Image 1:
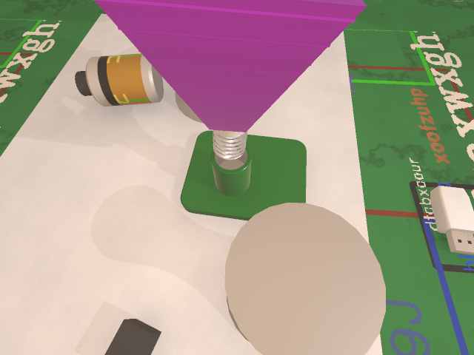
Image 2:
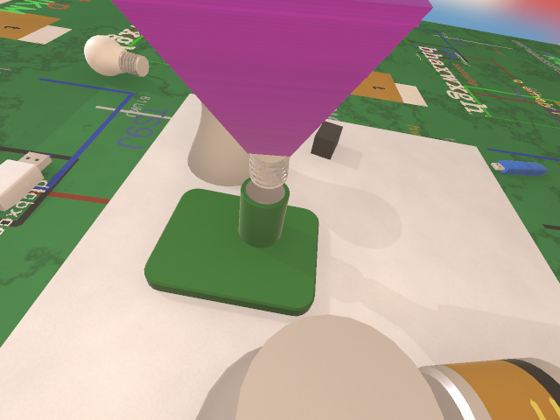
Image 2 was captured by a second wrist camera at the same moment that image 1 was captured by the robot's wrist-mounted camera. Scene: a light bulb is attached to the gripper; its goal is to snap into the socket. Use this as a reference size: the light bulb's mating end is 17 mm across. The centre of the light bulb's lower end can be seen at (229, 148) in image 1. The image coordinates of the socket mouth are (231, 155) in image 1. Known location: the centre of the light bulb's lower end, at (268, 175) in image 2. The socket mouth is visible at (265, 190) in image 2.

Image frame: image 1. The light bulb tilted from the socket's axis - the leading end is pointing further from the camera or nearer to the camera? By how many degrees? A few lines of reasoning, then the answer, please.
If it were straight, the light bulb would be seen about 36° from end-on
It's seen about 43° from end-on
Its rear end leans 43 - 36 = 7° further from the camera, so its leading end points nearer to the camera
Answer: Nearer, 7°
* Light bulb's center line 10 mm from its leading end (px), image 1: (230, 134)
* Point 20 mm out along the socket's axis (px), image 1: (229, 132)
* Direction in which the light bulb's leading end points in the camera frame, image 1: [-0.06, 0.59, 0.81]
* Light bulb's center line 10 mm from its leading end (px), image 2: (269, 159)
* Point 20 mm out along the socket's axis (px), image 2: (270, 154)
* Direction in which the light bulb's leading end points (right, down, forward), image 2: [-0.06, 0.59, 0.81]
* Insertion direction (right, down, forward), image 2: [-0.13, 0.68, 0.72]
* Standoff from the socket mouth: 8.0 mm
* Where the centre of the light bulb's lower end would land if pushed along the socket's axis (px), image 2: (266, 188)
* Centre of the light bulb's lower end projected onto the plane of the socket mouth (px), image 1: (229, 157)
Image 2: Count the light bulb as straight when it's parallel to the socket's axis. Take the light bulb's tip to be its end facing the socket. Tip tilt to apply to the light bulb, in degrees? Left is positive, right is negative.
+4°
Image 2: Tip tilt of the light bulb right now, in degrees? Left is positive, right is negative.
-4°
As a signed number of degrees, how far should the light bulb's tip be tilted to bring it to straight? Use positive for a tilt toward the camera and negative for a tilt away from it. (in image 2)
+7°
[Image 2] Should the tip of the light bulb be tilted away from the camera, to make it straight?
No
